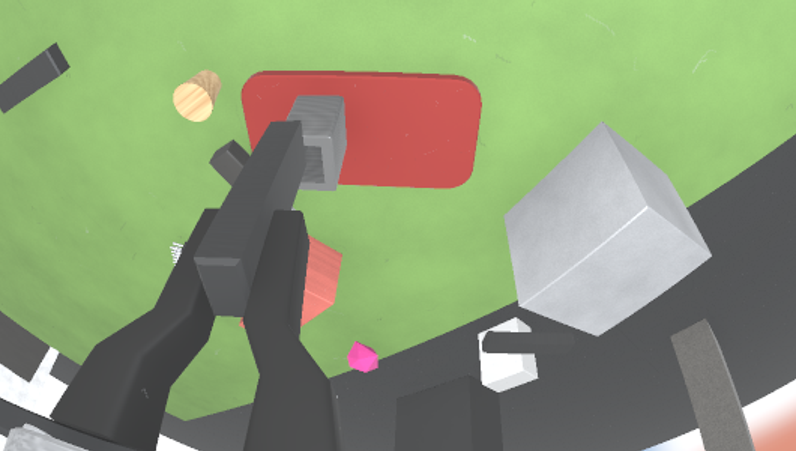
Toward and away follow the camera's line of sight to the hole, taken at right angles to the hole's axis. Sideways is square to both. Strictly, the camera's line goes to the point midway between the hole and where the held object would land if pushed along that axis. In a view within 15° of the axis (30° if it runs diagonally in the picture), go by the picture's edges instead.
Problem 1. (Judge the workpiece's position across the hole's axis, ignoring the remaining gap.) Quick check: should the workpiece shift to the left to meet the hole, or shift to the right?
It should shift to the right.
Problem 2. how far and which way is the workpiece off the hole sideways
8.3 mm left
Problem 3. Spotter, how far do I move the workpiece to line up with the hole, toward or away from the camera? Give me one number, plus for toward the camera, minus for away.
-20.4 mm
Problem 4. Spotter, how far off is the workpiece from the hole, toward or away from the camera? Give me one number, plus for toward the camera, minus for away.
+20.4 mm
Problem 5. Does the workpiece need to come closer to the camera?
No.
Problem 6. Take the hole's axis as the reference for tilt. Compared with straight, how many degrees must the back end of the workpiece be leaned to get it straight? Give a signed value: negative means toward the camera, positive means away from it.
+11°
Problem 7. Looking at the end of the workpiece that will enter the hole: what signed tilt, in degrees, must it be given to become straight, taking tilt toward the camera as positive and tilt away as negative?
11°
